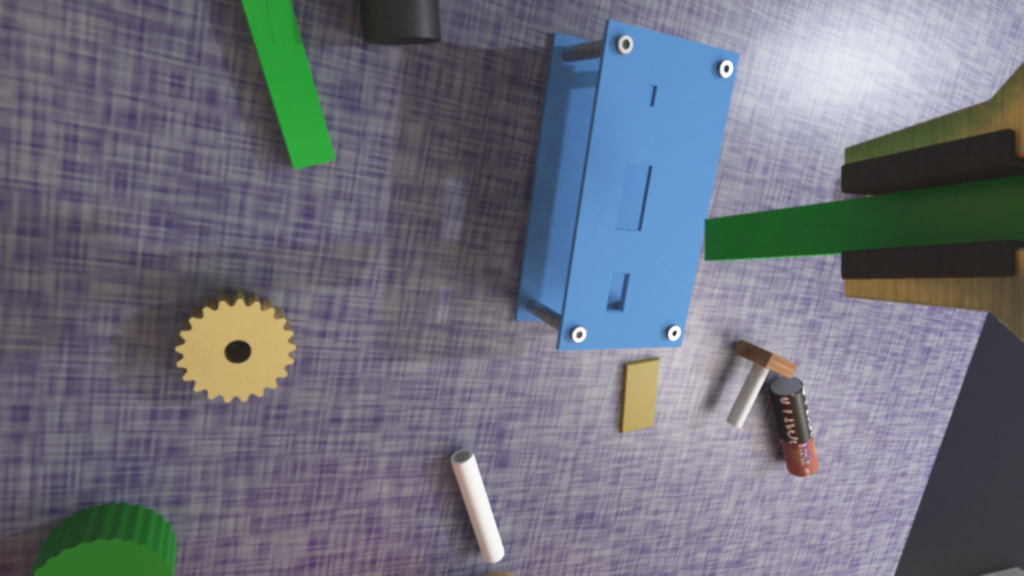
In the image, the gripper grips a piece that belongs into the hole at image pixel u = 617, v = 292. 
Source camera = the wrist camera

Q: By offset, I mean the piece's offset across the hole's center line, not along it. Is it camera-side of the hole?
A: No.

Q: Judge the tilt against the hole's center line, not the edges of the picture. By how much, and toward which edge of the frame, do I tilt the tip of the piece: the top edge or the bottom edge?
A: 14° toward the top edge

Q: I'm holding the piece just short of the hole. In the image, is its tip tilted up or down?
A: Down

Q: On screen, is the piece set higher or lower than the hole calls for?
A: higher
